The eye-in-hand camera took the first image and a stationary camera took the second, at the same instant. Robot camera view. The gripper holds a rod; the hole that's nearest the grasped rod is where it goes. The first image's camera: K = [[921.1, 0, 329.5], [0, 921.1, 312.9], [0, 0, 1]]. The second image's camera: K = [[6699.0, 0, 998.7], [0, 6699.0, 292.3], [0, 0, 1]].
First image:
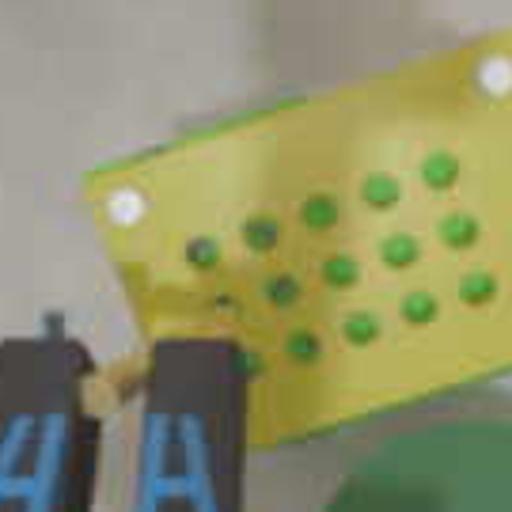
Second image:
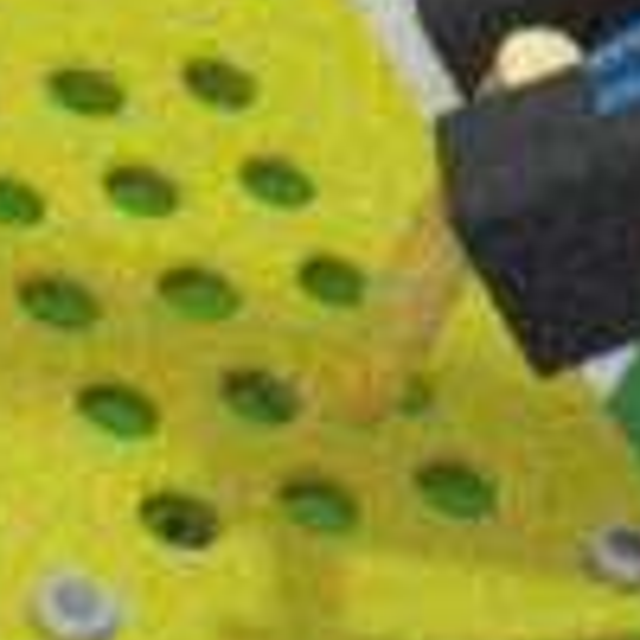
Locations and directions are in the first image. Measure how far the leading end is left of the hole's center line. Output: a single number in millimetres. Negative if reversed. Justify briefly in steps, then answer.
Leading end at (224, 321), hole at (223, 312)
Gap along the axis ≈ 7.2 mm
Pushed straight in, it lands at (229, 310)
Its miss has a component of 5.7 px right
Scale that way ≈ 6.77 px/mm
Offset = 5.7 / 6.77 = 0.8 mm
Answer: -0.8
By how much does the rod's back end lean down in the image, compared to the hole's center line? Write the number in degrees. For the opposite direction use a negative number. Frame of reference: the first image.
0
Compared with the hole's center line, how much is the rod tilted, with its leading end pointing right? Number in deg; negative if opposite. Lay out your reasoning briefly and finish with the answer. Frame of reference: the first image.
Leading end at (224, 321)
30 mm back along its center line: (118, 384)
If it were straight, that would be at (194, 385)
The difference has a component of 77.6 px left
At about 9.18 px/mm, that's 77.6 / 9.18 = 8.5 mm
Its back end leans asin(8.5 / 30) = 16° that way, so its leading end points right
Answer: 16
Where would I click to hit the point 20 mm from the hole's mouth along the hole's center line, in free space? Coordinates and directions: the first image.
(206, 347)
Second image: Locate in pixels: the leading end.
(352, 398)
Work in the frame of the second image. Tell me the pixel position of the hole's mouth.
(323, 500)
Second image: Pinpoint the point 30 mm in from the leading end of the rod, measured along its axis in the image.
(517, 113)
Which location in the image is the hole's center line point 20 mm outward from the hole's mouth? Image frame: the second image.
(421, 242)
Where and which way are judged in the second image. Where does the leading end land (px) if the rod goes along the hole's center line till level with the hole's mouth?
(317, 489)
